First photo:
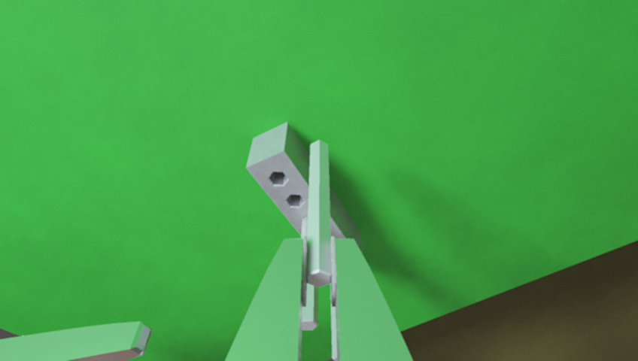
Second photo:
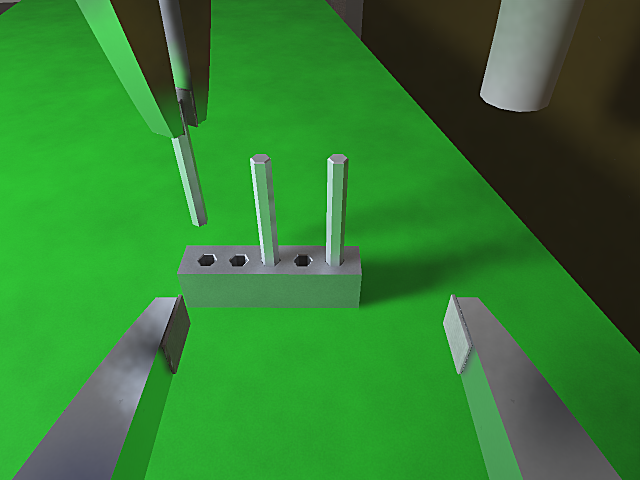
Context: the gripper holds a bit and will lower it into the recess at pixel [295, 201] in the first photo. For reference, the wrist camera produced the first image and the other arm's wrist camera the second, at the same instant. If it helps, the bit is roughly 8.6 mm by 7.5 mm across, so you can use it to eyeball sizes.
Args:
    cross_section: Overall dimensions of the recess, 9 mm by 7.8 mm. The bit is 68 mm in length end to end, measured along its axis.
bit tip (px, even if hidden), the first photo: (319, 147)
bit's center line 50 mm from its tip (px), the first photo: (319, 233)
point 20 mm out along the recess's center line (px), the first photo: (292, 231)
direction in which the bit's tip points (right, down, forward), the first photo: [0.00, -0.63, 0.78]
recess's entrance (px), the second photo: (238, 260)
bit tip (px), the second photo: (200, 222)
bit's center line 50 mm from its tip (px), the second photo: (181, 138)
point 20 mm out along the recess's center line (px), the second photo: (233, 229)
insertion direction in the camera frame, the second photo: [0.00, 0.76, 0.65]
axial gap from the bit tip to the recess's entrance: 2.6 mm
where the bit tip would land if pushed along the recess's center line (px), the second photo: (201, 226)
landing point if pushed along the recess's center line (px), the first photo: (319, 144)
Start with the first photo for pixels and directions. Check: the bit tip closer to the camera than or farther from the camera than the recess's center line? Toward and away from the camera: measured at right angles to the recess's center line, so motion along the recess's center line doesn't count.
closer
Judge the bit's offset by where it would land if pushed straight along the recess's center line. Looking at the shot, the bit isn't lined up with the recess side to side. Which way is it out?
Right
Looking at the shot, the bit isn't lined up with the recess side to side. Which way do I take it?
Left
